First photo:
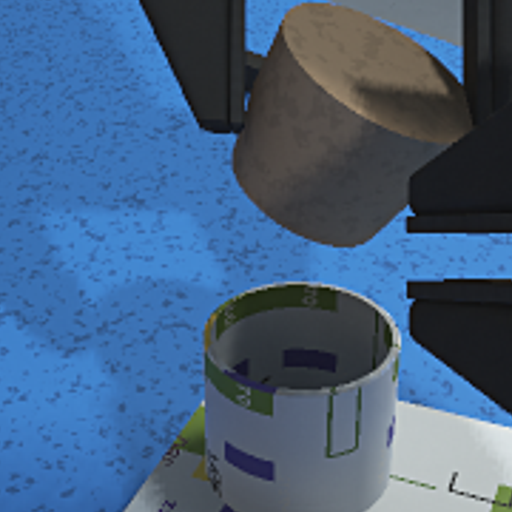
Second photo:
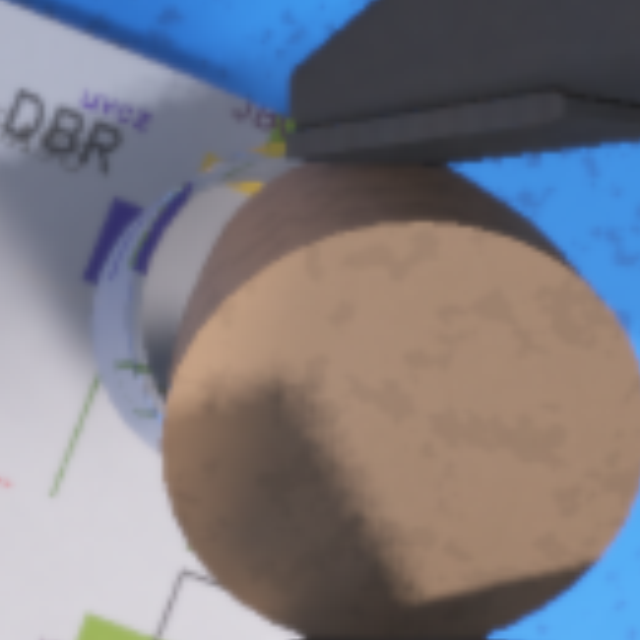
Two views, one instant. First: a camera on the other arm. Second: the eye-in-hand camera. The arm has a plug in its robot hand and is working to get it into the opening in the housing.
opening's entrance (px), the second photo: (303, 318)
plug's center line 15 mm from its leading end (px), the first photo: (351, 116)

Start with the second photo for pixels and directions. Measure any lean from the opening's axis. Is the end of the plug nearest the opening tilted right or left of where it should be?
right

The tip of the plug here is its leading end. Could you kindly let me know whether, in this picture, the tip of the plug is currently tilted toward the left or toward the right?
The tip is tilted toward the right.
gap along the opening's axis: 29.5 mm

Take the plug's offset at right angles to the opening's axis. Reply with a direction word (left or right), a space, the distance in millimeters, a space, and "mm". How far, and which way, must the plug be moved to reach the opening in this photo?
right 2.0 mm

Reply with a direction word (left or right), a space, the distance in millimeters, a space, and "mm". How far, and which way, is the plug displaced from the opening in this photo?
left 2.0 mm
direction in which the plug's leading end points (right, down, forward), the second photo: [0.05, -0.41, 0.91]
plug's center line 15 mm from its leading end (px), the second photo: (386, 389)

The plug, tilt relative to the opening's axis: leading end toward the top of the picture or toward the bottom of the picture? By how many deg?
25.7 degrees up

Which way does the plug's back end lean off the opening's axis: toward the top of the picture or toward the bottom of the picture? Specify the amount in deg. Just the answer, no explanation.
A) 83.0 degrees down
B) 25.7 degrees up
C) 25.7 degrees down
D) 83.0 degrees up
C
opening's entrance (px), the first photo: (301, 333)
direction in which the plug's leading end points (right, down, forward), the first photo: [-0.43, 0.71, 0.55]
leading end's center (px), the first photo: (306, 188)
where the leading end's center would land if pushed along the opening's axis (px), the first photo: (302, 340)
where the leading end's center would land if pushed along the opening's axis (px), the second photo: (282, 319)
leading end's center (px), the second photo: (363, 306)

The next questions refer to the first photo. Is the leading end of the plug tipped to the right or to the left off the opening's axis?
left

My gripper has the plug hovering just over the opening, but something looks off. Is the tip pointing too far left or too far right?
Too far left.
